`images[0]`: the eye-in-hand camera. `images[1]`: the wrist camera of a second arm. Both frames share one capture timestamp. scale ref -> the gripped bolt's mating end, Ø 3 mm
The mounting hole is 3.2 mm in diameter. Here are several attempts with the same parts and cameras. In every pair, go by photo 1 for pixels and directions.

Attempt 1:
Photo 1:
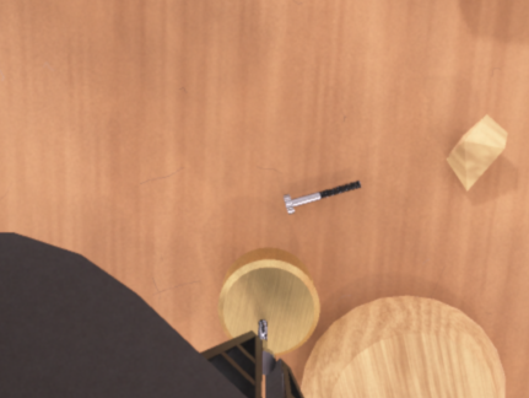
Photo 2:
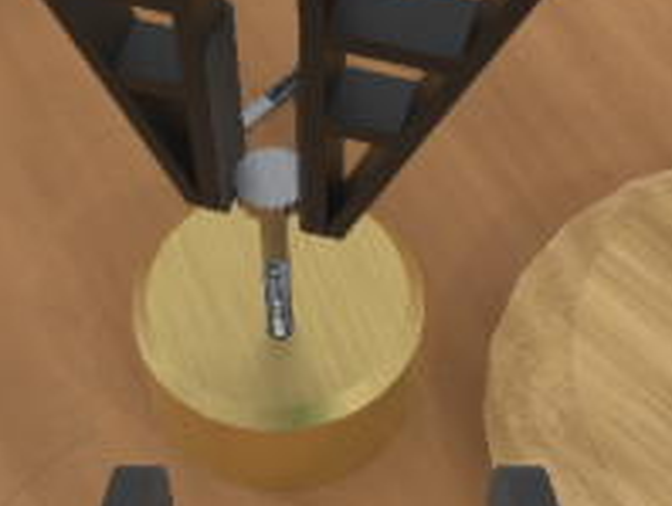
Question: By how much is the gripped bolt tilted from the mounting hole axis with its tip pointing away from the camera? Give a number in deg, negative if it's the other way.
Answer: 0

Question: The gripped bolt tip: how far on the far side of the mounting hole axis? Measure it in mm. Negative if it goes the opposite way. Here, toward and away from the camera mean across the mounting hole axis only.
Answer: 0
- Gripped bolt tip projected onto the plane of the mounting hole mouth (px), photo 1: (262, 323)

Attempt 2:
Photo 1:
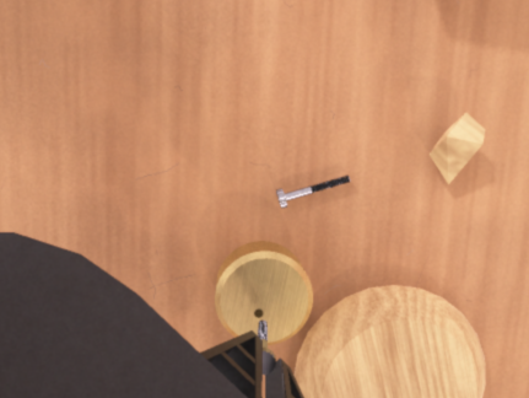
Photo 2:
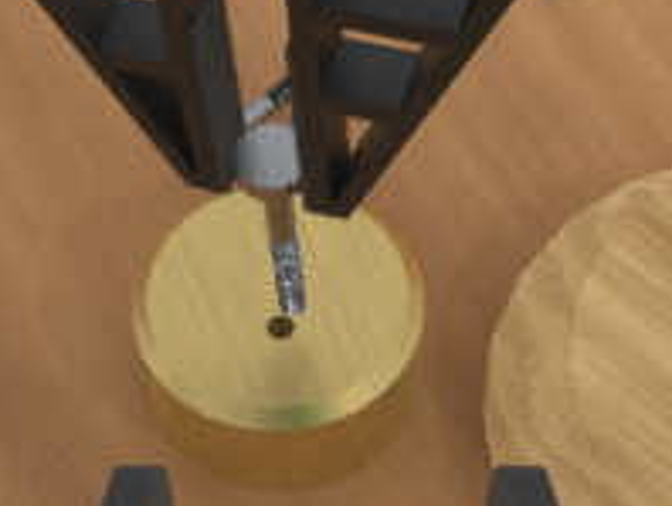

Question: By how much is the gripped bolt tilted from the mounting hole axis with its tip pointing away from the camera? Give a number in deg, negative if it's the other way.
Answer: 0

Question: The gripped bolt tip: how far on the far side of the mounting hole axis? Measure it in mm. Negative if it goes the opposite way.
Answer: 2
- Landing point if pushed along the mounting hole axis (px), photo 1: (261, 317)

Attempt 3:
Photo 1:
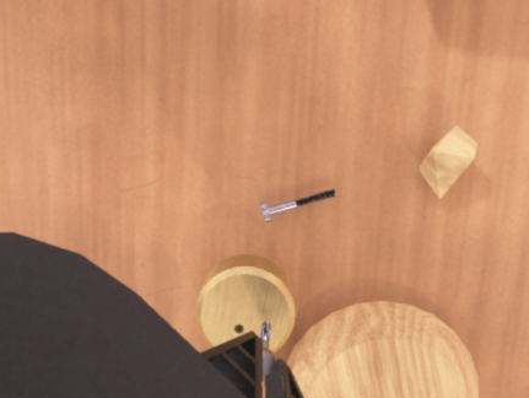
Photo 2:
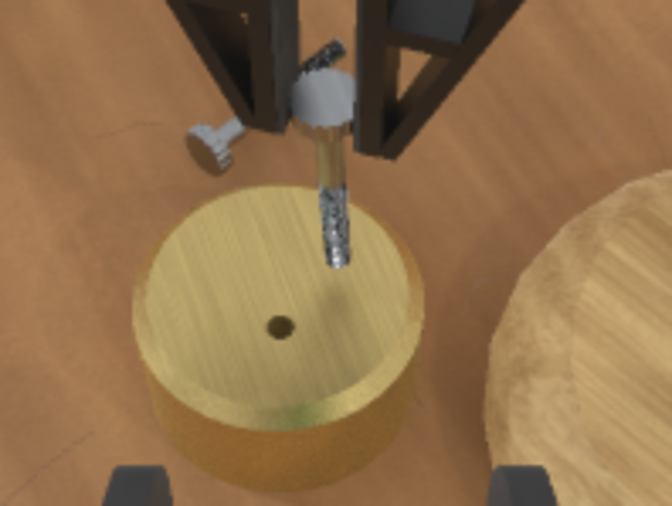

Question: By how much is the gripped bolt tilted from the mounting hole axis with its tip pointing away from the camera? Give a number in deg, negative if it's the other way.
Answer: 1

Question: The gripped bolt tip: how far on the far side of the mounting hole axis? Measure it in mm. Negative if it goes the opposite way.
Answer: -3
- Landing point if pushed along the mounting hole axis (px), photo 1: (266, 321)

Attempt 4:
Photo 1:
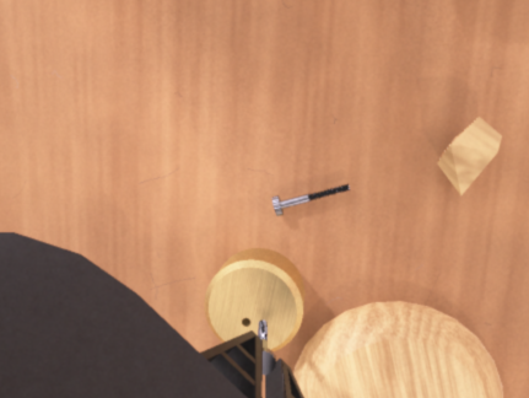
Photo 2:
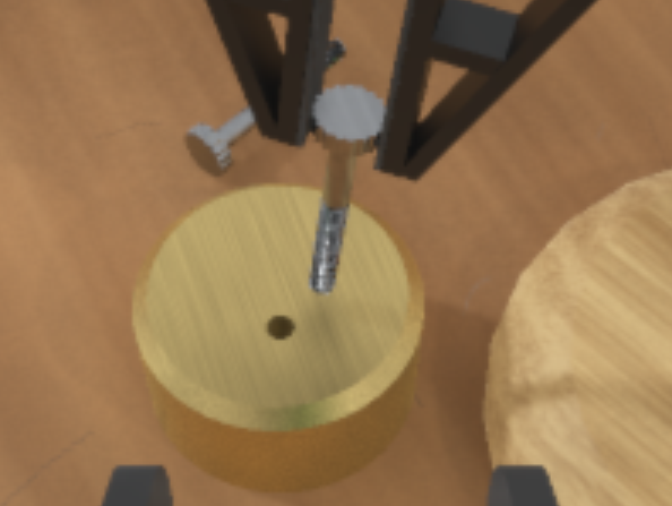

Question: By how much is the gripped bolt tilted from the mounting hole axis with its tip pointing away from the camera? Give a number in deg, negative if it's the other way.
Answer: 3

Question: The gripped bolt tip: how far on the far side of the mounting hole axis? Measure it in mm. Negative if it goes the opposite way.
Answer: -3
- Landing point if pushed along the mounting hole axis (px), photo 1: (263, 320)

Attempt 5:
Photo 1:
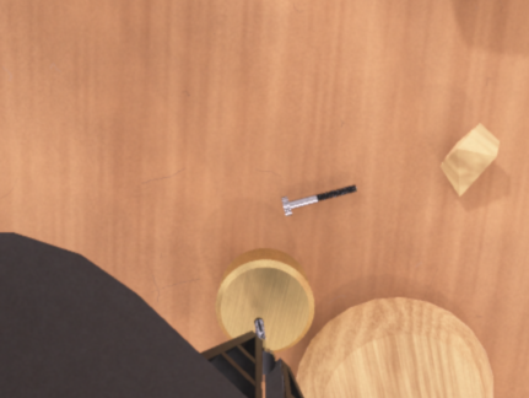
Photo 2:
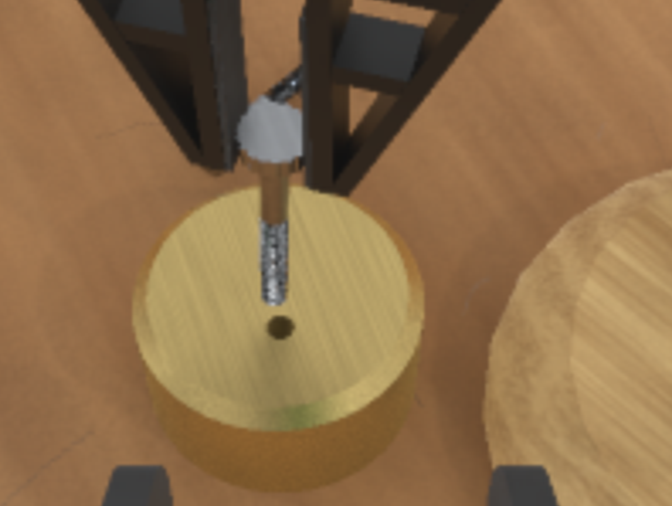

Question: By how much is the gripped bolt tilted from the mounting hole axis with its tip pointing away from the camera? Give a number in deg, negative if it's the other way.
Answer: 0

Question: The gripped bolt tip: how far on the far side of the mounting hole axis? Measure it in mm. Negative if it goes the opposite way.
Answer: -1
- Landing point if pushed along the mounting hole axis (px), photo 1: (259, 317)

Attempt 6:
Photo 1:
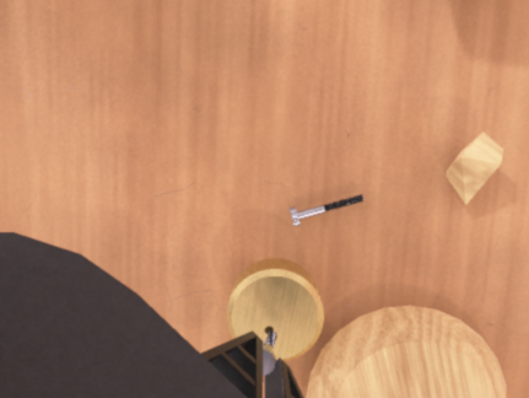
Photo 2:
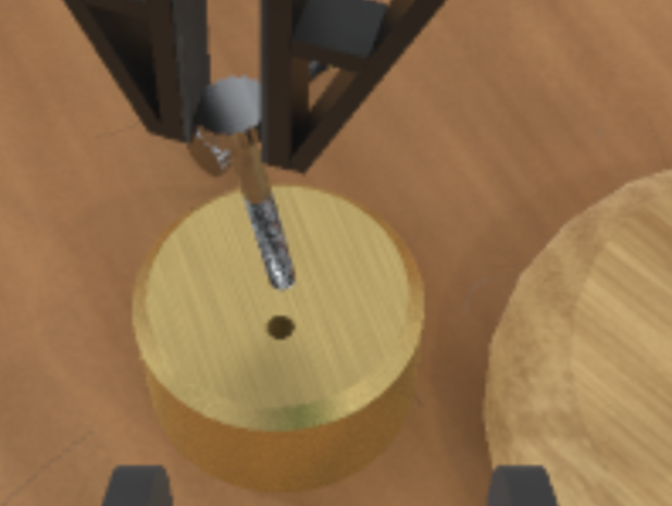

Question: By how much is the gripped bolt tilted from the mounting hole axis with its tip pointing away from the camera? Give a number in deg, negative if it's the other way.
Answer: 7

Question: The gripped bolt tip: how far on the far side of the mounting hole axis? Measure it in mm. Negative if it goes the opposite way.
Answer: -1
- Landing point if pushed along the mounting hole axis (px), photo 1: (272, 327)
